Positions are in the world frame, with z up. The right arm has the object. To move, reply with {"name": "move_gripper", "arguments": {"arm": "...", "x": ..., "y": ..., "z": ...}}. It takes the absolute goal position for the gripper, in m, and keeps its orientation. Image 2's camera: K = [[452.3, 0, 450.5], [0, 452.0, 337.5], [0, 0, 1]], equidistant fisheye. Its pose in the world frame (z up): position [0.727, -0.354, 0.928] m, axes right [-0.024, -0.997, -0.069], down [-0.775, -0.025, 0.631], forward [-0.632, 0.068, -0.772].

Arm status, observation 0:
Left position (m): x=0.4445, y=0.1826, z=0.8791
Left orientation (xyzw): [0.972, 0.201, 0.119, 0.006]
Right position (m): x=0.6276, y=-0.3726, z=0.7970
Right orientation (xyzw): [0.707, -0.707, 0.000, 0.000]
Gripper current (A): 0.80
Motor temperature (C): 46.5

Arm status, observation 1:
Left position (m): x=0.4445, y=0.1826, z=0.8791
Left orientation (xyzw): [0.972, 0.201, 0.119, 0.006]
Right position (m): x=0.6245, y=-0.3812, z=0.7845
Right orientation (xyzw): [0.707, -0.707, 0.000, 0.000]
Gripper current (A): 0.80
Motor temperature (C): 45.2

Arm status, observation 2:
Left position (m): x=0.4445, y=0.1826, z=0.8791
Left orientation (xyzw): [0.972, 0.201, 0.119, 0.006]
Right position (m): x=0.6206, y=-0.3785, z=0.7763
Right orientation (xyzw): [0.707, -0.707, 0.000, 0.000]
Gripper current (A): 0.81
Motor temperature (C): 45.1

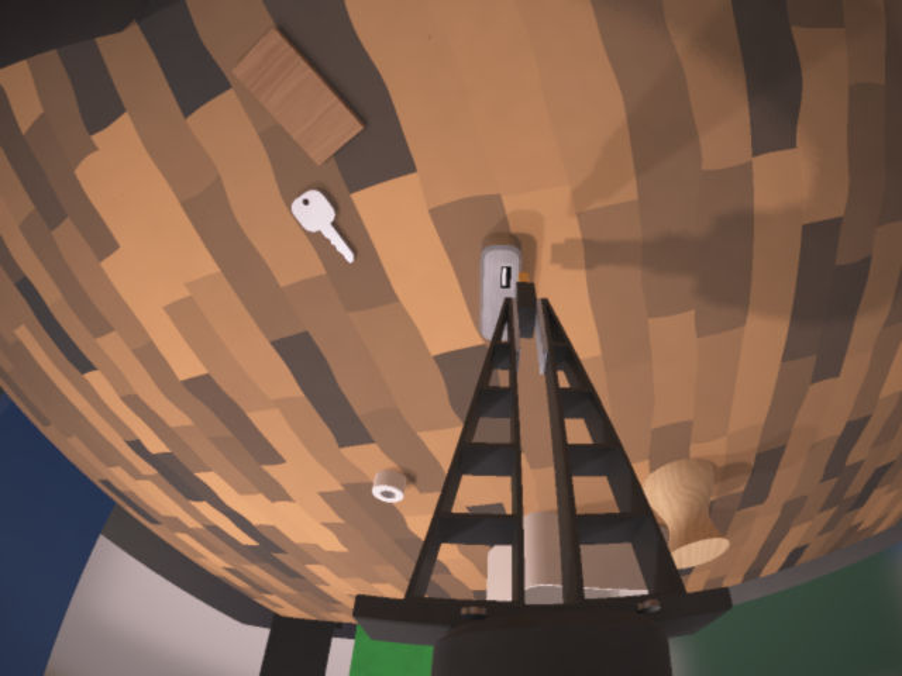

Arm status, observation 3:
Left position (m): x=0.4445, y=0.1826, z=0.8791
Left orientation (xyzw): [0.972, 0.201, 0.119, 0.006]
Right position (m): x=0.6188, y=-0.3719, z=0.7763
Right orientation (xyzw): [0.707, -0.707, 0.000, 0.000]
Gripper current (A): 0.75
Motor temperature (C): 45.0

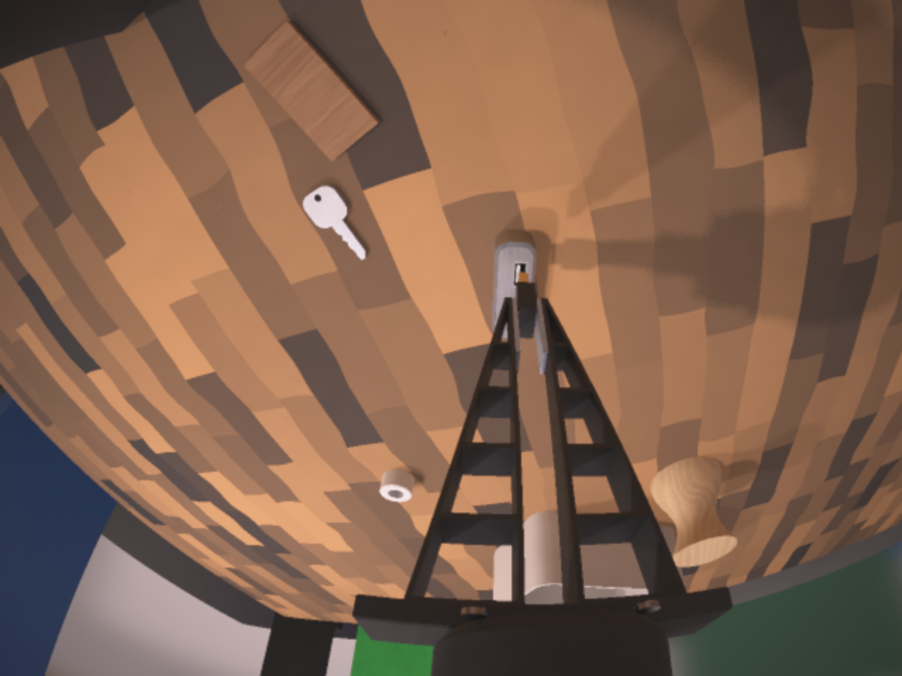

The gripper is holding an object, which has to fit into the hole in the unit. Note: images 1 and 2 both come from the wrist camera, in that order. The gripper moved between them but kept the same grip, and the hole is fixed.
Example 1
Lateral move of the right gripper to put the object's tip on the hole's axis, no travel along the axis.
{"name": "move_gripper", "arguments": {"arm": "right", "x": 0.6153, "y": -0.3719, "z": 0.7763}}
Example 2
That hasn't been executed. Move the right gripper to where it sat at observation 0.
{"name": "move_gripper", "arguments": {"arm": "right", "x": 0.6276, "y": -0.3726, "z": 0.7970}}
